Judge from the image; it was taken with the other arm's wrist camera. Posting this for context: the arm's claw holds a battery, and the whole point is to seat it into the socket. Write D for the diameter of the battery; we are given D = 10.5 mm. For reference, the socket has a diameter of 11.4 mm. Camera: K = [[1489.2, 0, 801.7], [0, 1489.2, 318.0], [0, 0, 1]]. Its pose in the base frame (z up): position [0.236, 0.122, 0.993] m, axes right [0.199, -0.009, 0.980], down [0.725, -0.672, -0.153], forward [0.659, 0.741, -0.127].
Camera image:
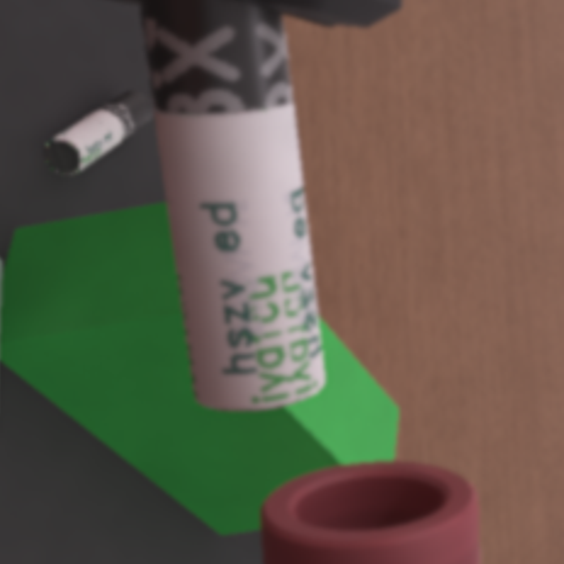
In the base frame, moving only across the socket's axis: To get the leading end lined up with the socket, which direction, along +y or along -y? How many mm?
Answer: 10.9 mm -y
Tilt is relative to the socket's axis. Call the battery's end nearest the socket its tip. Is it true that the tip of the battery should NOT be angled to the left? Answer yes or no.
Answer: no
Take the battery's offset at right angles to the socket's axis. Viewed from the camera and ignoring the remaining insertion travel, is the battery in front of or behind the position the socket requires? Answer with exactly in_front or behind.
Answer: behind
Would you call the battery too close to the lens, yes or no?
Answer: No
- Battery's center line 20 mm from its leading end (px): (231, 159)
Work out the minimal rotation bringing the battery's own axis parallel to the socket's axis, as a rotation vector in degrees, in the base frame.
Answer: [1, 3, 0]
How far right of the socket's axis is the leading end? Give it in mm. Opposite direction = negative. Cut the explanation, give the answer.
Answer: -7.9
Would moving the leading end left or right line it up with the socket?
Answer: Right
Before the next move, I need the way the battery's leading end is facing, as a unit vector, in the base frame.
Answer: [0.88, -0.44, -0.16]
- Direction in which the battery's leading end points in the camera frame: [0.02, 0.96, 0.28]
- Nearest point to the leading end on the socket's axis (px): (367, 447)
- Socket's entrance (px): (370, 498)
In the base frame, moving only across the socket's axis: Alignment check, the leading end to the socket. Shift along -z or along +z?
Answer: +z
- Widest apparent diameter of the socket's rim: 151 px
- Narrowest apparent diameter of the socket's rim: 56 px
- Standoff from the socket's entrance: 4.2 mm
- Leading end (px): (261, 392)
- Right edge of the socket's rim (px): (444, 491)
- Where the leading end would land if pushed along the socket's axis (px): (264, 439)
